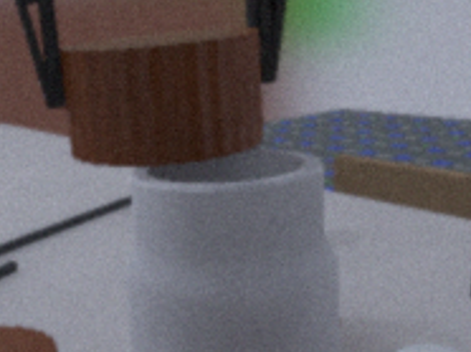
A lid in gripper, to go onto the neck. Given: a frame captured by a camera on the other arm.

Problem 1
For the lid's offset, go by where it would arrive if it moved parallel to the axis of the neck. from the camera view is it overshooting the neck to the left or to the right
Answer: to the left
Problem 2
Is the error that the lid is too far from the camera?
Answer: Yes
